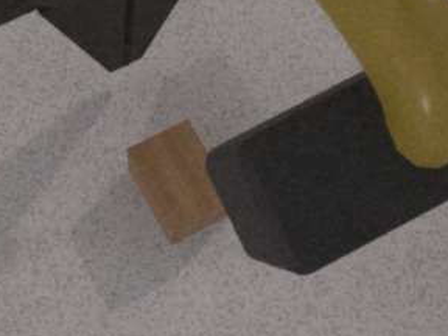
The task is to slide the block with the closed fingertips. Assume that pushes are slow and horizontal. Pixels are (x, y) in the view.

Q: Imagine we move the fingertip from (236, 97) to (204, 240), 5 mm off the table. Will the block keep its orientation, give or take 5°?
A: No
